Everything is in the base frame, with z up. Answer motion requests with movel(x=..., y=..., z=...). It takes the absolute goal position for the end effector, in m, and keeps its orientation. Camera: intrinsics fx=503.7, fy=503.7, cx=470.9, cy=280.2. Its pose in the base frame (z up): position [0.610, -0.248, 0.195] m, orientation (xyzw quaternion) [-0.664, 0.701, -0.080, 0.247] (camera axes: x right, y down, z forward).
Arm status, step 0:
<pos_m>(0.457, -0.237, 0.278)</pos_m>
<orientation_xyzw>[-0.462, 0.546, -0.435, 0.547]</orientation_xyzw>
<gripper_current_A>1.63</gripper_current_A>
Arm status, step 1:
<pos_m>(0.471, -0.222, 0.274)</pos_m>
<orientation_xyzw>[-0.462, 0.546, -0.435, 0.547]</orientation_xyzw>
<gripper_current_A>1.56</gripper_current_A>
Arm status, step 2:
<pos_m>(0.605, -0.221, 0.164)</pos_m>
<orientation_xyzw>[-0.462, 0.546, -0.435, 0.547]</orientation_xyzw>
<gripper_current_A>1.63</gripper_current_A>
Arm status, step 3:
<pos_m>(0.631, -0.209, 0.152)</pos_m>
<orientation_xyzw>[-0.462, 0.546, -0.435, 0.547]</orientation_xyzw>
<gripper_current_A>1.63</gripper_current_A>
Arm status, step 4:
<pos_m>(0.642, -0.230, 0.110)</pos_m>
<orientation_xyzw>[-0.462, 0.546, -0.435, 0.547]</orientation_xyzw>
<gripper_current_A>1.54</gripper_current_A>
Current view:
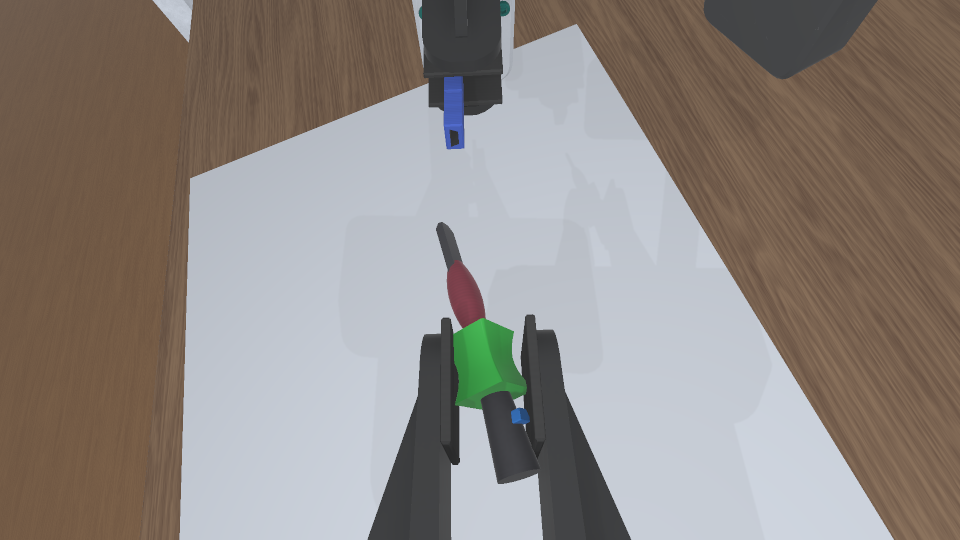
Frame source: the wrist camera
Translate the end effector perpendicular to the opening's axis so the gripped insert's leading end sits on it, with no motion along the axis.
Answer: movel(x=0.642, y=-0.231, z=0.105)
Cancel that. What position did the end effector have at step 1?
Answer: (0.471, -0.222, 0.274)
